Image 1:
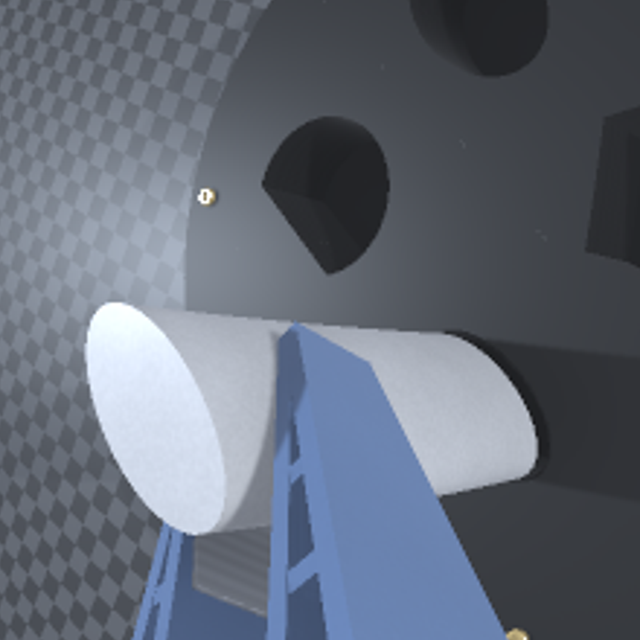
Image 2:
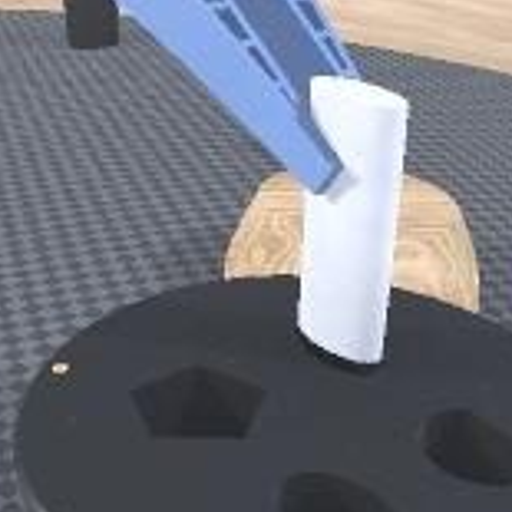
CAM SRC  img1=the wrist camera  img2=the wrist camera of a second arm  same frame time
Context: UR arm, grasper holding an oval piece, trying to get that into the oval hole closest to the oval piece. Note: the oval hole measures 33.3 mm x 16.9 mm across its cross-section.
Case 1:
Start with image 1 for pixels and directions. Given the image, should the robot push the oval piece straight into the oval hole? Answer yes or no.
Yes. It's lined up and straight, so guide it straight in.

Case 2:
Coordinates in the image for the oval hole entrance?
(485, 404)

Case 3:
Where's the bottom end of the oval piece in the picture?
(473, 405)

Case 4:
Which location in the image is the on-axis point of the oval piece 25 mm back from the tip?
(398, 410)

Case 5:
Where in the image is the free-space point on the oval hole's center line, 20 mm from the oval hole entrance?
(429, 407)

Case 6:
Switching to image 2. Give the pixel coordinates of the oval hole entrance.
(337, 349)

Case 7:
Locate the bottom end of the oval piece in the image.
(339, 337)

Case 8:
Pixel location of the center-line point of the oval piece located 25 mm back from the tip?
(345, 264)

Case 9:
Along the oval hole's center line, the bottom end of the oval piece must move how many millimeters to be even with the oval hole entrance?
4 mm

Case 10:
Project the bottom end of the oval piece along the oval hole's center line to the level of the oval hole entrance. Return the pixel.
(338, 349)

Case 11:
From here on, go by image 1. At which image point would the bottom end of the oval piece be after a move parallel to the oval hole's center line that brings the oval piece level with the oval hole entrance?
(484, 404)

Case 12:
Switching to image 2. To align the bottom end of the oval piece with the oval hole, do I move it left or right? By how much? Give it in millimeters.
0 mm
